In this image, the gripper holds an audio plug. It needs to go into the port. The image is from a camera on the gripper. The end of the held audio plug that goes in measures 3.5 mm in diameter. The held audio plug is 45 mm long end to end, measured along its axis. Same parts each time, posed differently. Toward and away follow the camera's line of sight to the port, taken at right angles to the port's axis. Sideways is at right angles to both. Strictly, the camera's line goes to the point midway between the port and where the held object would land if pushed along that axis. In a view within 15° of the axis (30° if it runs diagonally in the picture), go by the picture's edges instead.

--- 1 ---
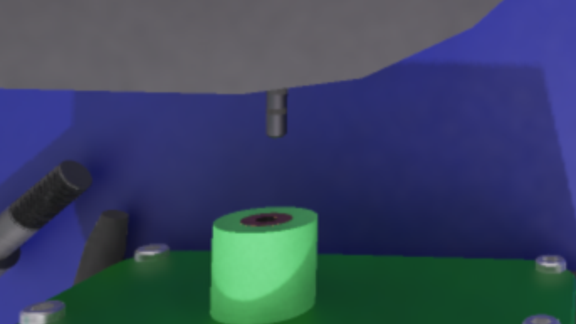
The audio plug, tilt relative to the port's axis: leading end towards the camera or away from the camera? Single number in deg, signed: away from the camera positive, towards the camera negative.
+2
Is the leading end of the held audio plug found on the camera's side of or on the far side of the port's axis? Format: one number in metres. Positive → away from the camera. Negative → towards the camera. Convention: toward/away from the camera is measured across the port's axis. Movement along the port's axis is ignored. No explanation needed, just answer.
+0.0005
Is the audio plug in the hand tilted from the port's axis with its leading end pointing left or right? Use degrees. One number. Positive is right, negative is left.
+1
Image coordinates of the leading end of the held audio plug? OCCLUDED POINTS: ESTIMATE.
(276, 136)

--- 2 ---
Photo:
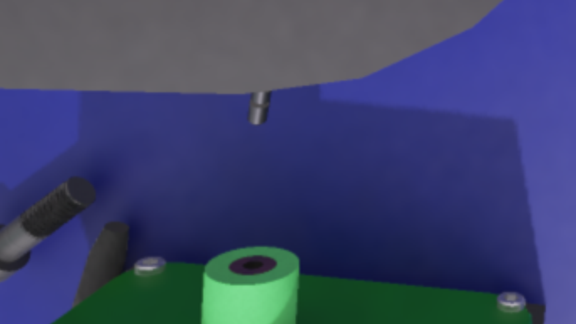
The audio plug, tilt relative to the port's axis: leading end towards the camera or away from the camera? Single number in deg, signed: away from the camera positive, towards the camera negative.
+22
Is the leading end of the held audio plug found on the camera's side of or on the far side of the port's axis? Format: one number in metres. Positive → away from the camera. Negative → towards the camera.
-0.0024
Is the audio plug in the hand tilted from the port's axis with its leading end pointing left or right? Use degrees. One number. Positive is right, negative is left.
-4
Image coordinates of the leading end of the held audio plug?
(256, 121)

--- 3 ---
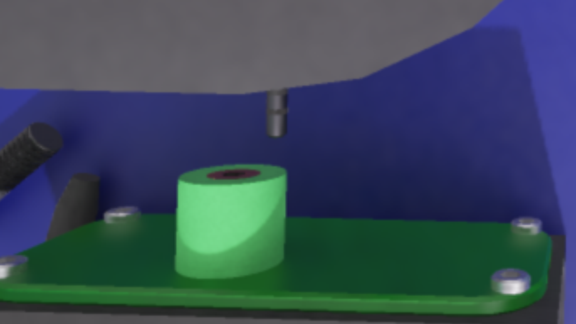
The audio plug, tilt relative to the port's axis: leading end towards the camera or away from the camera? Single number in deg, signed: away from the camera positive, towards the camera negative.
+4
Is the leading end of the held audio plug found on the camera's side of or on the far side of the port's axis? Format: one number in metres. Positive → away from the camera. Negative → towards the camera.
+0.0013
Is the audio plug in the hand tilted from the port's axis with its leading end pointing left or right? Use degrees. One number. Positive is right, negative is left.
+1
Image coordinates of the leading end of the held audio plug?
(276, 136)

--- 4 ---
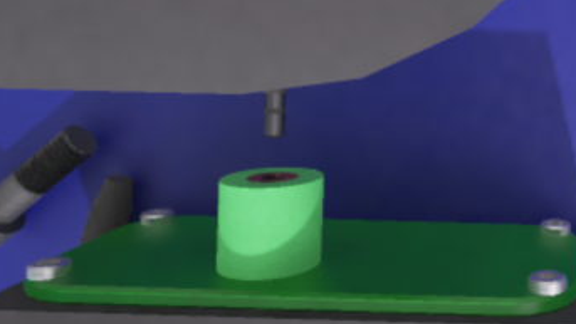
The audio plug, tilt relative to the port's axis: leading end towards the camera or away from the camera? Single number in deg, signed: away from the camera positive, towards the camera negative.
0
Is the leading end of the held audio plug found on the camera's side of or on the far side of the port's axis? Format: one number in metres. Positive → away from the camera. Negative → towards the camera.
0.0000
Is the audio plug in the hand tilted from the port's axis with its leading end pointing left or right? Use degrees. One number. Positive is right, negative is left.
0
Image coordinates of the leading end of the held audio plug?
(274, 136)

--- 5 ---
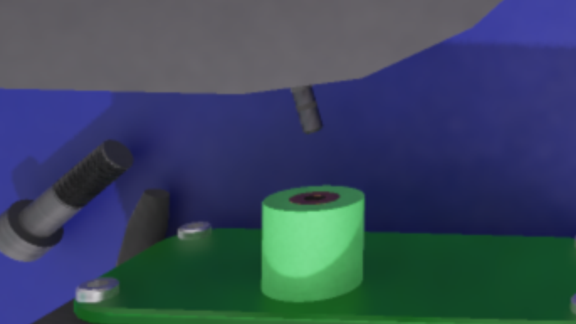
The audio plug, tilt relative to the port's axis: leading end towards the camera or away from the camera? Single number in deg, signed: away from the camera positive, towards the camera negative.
-7
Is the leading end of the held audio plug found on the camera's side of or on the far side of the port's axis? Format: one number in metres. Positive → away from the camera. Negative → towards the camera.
-0.0009
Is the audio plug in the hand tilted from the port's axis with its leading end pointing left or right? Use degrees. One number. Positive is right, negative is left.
+16
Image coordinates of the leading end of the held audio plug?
(314, 131)

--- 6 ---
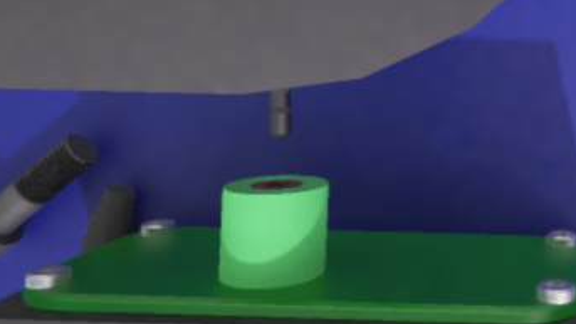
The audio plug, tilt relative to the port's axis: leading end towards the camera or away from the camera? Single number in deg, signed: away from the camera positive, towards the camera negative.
-1
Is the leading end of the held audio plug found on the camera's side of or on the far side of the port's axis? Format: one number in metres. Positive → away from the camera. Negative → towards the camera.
+0.0009
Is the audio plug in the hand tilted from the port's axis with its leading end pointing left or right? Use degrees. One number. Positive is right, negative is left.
+4
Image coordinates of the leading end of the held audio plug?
(281, 136)

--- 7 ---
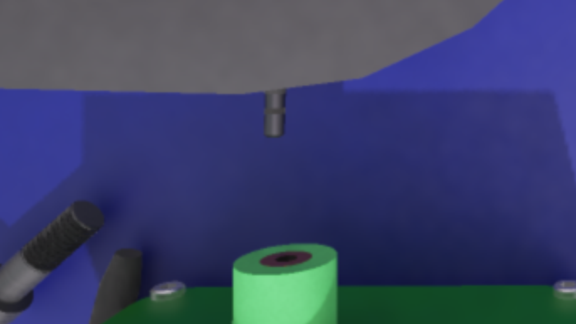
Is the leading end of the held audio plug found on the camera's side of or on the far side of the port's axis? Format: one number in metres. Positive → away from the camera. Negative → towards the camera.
+0.0008
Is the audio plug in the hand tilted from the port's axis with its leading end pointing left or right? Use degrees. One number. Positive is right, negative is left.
-2
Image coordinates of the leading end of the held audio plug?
(274, 136)

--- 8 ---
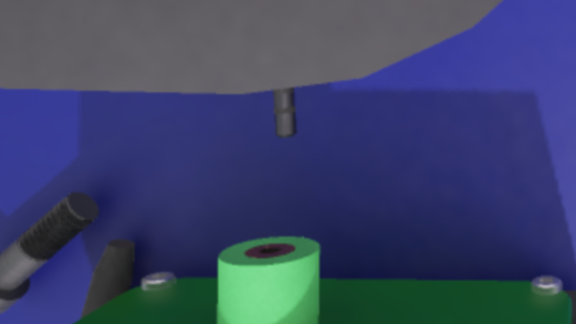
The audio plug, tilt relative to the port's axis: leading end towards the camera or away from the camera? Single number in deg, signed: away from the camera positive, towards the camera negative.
-2
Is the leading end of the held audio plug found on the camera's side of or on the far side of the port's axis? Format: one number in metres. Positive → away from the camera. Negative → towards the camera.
-0.0060
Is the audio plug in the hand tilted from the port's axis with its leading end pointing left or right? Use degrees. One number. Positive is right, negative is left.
+4
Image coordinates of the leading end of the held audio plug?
(286, 136)
